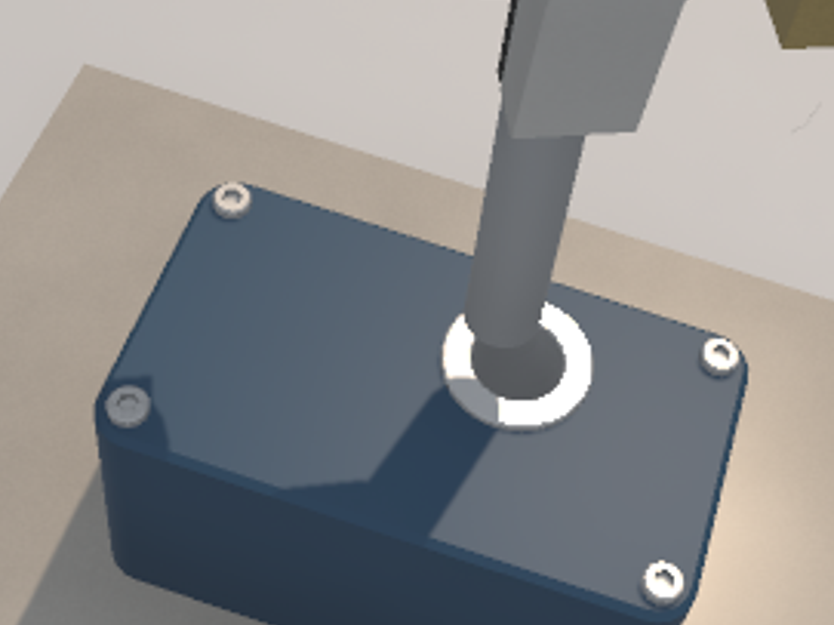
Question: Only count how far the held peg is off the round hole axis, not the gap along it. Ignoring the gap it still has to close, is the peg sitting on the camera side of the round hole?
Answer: Yes
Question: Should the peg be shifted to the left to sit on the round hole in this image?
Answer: No
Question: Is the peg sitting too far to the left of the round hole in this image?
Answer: Yes
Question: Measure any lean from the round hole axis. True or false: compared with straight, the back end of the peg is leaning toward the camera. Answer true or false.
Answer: false
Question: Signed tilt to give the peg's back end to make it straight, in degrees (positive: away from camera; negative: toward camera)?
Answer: -2.0°
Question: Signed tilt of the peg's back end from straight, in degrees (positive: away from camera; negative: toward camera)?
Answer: +2.0°
